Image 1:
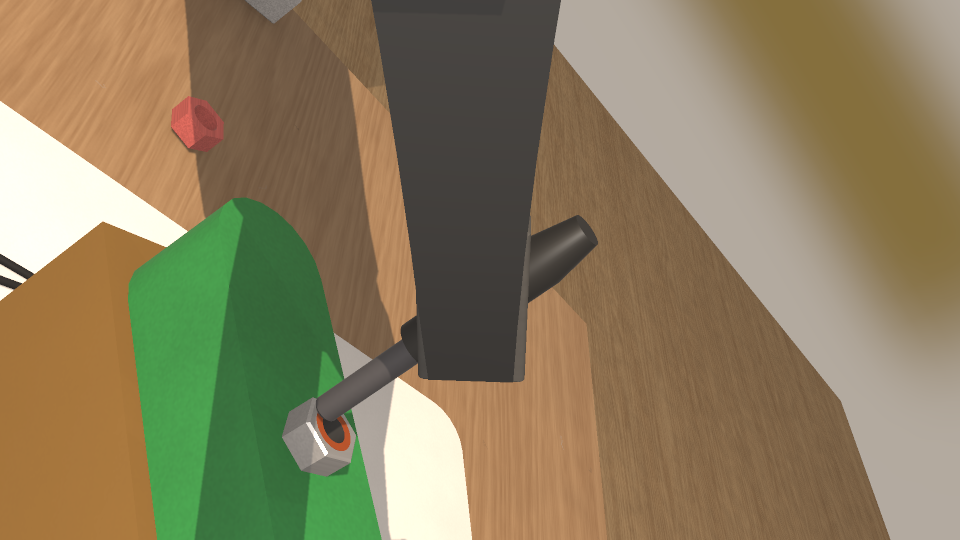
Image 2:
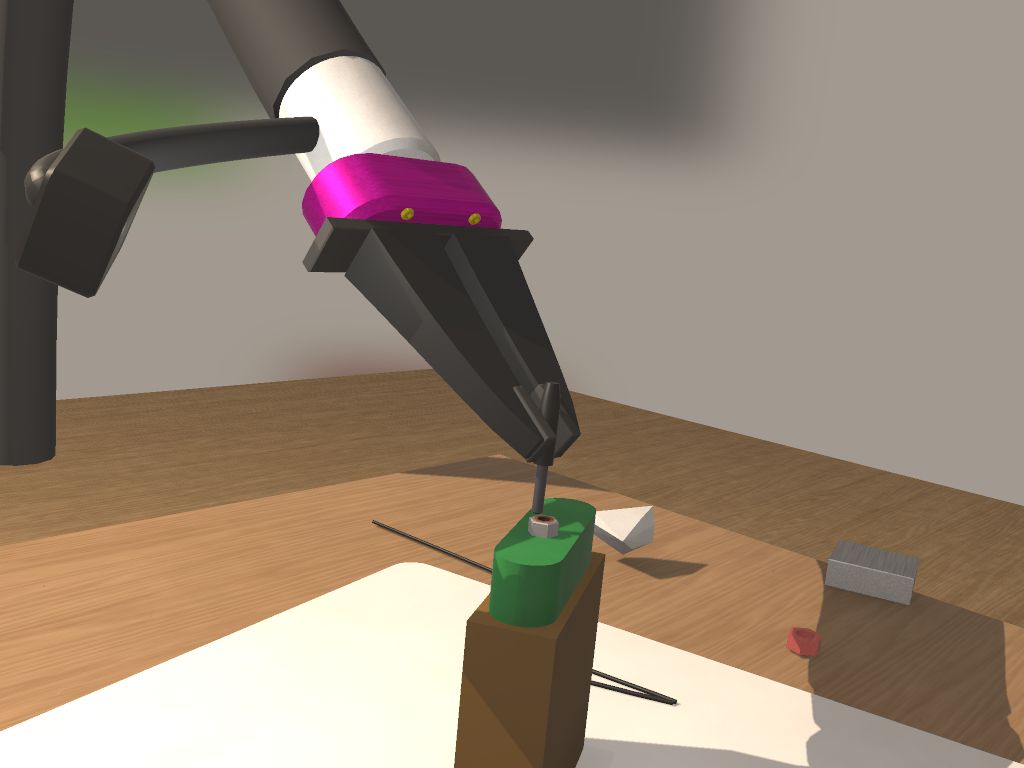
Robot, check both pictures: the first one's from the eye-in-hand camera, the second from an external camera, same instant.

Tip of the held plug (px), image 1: (322, 411)
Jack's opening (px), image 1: (333, 428)
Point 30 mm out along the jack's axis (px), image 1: (498, 331)
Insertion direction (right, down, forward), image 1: [-0.78, 0.49, 0.38]
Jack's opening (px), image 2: (544, 519)
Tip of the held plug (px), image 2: (536, 513)
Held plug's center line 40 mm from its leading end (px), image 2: (550, 402)
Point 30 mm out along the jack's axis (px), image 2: (552, 436)
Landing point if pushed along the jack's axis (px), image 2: (536, 516)
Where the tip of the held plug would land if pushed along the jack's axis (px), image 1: (316, 414)
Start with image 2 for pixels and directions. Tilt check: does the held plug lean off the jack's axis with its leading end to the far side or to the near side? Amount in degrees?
Near side, 3°
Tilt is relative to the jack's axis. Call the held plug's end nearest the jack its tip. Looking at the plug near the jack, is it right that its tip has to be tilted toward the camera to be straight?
No
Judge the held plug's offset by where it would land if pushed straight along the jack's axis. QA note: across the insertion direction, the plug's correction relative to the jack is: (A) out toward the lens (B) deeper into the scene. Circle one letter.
A
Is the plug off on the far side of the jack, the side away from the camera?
Yes
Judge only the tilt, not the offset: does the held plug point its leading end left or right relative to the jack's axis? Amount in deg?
Left, 1°
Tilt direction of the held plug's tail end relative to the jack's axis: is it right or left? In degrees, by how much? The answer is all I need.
Right, 1°
